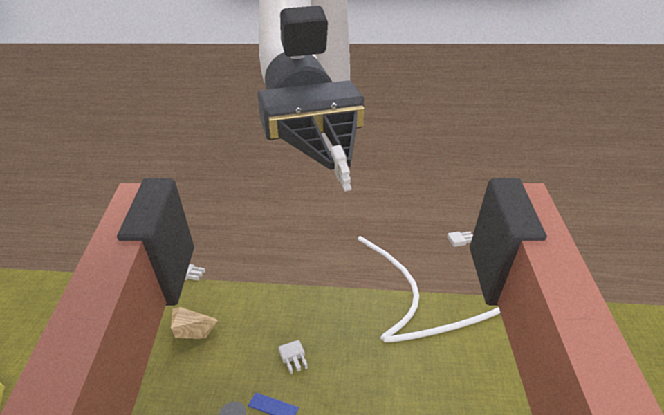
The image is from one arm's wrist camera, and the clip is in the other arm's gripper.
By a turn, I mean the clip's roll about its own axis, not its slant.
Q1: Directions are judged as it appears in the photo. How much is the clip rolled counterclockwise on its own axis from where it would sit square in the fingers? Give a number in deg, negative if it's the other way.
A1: 6
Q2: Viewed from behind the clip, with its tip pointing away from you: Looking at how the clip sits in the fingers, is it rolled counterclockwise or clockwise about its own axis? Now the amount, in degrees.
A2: 6° clockwise
